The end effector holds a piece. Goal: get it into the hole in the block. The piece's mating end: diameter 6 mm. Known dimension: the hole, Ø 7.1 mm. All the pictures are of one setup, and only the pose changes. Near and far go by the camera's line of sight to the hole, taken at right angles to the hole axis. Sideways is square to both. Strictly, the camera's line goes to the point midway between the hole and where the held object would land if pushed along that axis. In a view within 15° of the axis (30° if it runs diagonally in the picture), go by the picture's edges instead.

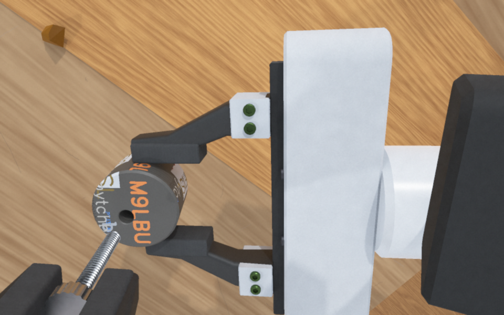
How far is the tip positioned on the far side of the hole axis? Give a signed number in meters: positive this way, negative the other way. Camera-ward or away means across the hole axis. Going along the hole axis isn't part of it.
0.0000
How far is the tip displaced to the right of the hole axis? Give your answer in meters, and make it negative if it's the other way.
0.0000
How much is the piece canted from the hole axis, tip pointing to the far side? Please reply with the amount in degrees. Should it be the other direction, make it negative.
0
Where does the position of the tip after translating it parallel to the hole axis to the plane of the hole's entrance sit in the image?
(126, 217)

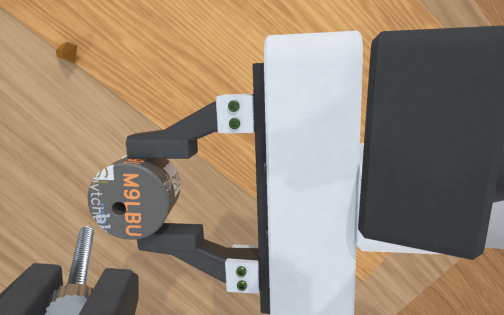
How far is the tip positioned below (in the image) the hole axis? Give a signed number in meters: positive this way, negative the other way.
-0.0013
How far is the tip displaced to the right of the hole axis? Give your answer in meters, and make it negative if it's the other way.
-0.0026
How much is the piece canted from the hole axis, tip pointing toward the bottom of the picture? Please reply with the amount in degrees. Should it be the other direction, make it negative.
-12
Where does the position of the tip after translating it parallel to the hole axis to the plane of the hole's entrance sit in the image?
(113, 206)

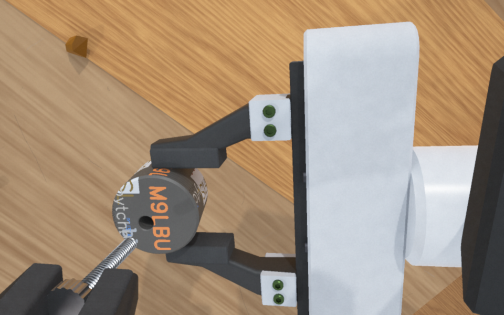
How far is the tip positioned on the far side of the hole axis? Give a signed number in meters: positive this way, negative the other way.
0.0028
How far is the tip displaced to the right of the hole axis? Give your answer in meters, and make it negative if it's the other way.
-0.0009
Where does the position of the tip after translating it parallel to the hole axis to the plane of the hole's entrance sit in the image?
(141, 226)

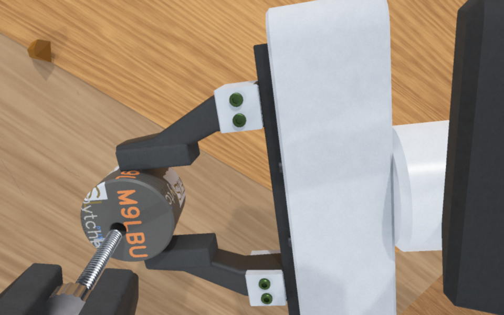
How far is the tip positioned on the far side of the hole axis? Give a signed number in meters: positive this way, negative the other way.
-0.0002
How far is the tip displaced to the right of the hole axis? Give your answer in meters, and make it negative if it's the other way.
0.0002
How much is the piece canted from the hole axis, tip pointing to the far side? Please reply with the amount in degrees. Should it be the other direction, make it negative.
-2
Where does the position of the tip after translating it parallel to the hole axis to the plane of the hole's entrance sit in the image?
(118, 230)

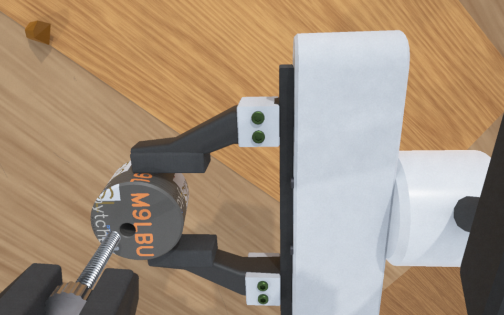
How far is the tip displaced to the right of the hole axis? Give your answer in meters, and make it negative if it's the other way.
-0.0040
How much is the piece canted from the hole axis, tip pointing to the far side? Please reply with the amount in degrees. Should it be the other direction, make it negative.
1
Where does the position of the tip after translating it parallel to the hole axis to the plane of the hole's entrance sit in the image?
(118, 227)

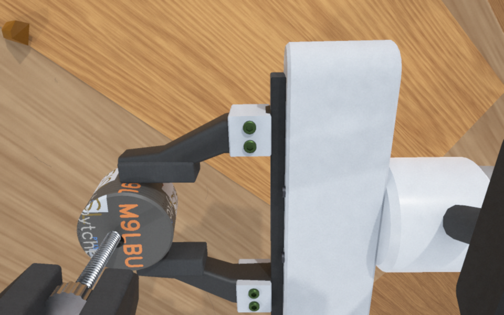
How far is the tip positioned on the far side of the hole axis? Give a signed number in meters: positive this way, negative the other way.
-0.0040
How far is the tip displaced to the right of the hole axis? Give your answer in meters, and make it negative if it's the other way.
-0.0014
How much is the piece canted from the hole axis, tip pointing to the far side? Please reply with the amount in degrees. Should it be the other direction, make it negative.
1
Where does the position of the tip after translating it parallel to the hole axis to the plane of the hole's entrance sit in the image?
(115, 233)

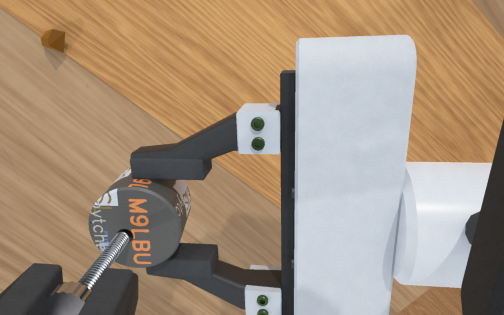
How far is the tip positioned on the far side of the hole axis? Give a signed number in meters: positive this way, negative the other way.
-0.0024
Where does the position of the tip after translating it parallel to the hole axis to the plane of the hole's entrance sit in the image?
(126, 232)

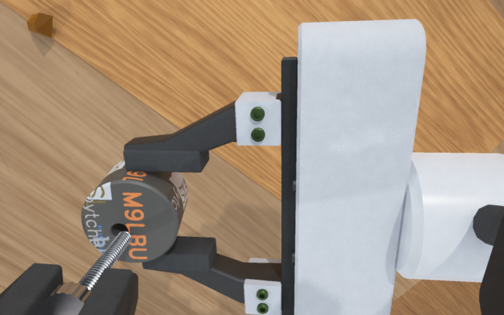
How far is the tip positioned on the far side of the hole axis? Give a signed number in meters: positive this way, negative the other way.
0.0009
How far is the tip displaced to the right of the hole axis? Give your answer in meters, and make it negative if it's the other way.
0.0033
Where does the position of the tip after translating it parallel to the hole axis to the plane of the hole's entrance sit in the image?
(125, 236)
